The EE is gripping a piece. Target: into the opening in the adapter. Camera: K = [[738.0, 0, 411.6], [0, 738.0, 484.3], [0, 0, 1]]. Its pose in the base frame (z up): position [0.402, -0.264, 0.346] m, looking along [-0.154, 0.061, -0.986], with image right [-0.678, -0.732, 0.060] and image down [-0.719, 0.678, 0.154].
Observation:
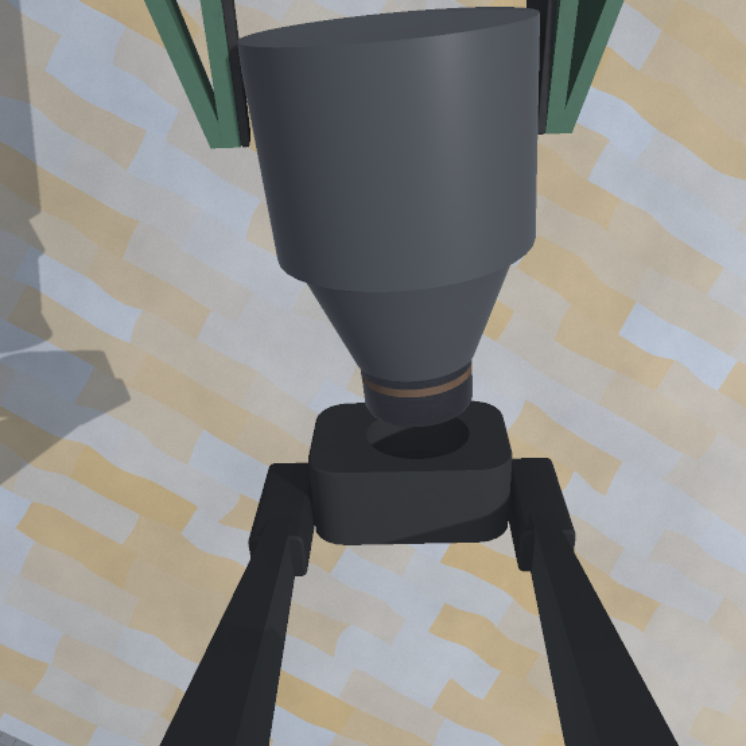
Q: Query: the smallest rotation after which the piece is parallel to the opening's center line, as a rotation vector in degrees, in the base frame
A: [3, 2, -4]

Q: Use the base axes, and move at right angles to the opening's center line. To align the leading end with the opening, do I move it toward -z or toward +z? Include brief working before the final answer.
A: Move to the right ≈ -0.3 mm, along [-0.67, -0.74, 0.07]
Move away from the viewer ≈ 3.9 mm, along [0.26, -0.32, -0.91]
z: -0.3 × 0.07 + 3.9 × -0.91 = -3.6 mm
Answer: -z

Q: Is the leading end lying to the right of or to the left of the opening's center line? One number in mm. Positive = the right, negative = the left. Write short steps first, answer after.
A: Leading end at (419, 399), opening at (417, 432)
Gap along the axis ≈ 9.1 mm
Pushed straight in, it lands at (419, 442)
Its miss has a component of 1.6 px to the right
Scale that way ≈ 5.17 px/mm
Offset = 1.6 / 5.17 = 0.3 mm
Answer: +0.3

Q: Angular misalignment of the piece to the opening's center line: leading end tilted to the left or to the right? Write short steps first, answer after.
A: Leading end at (419, 399)
50 mm back along its center line: (393, 98)
If it were straight, that would be at (415, 94)
The difference has a component of 21.6 px to the left
At about 6.84 px/mm, that's 21.6 / 6.84 = 3.2 mm
Its tail end leans asin(3.2 / 50) = 4° that way, so its leading end points to the right
Answer: right

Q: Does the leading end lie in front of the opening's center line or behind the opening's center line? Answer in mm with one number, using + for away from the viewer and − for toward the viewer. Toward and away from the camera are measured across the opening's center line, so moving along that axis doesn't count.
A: -3.9

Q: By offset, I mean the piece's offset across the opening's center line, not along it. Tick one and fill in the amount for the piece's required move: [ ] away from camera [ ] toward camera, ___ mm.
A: Away from camera, 3.9 mm

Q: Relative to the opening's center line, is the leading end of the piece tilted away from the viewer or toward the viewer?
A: away

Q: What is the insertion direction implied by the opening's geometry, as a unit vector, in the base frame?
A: [-0.70, 0.59, -0.40]

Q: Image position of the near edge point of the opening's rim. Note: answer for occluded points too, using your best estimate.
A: (418, 459)

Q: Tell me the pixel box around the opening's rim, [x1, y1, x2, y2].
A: [366, 409, 469, 459]

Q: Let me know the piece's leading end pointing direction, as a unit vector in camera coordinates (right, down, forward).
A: [0.08, 0.80, 0.59]
